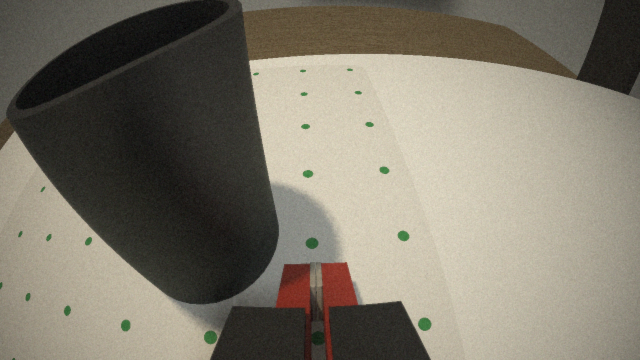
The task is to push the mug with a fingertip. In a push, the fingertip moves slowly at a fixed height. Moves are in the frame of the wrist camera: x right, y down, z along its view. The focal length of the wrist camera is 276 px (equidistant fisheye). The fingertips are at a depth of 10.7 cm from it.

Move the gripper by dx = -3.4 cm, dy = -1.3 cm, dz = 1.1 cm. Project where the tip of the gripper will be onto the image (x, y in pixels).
(239, 241)

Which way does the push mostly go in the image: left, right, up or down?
left

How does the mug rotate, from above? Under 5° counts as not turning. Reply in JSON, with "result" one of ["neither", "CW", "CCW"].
{"result": "neither"}

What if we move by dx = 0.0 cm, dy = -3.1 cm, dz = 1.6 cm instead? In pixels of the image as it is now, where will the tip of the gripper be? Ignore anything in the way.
(316, 201)

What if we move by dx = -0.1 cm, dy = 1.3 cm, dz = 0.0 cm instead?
(313, 307)

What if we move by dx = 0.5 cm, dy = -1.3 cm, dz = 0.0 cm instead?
(329, 248)
